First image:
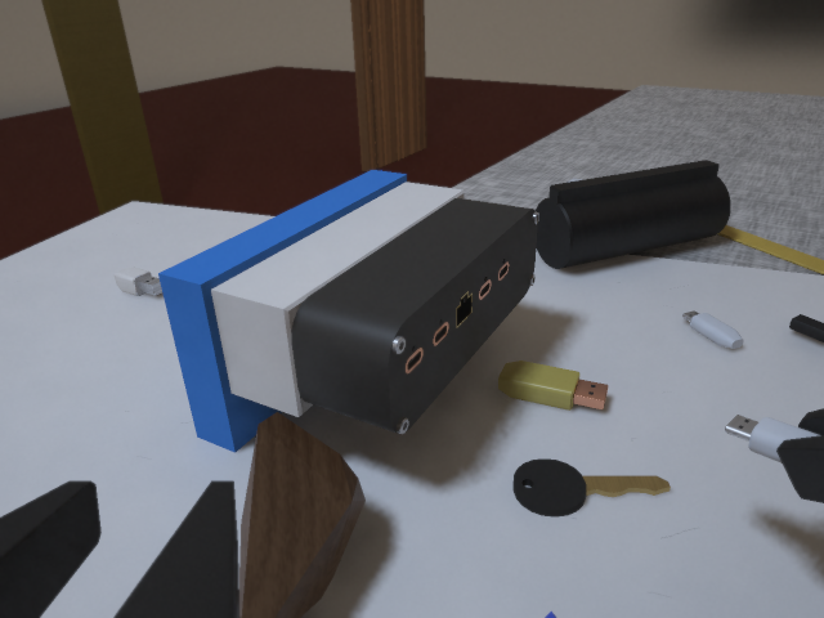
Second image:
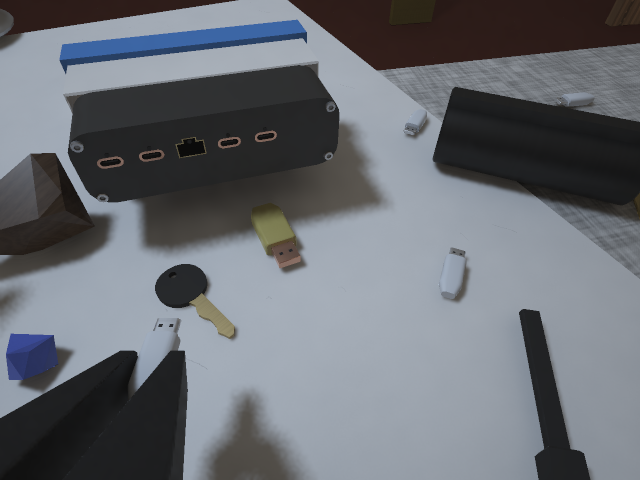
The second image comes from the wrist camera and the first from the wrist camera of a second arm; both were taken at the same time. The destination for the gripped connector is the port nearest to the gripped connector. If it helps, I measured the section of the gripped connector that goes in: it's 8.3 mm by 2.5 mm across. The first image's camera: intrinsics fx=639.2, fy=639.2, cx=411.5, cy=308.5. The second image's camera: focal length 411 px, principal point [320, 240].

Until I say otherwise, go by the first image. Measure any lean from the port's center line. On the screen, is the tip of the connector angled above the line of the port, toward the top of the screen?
Yes
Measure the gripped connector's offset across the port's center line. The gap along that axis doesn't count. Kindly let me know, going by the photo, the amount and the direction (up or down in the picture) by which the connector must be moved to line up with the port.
Up, 4.2 mm
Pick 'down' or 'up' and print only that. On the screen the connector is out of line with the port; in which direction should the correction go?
up
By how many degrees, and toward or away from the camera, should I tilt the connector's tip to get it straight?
18 degrees, toward the camera.
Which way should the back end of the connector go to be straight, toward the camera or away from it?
Away from the camera, by 18°.
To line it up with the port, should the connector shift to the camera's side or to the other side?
the camera's side
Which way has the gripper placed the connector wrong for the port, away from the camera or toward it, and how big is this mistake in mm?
Away from the camera, 2.4 mm.
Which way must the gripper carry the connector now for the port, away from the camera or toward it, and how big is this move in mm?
Toward the camera, 2.4 mm.
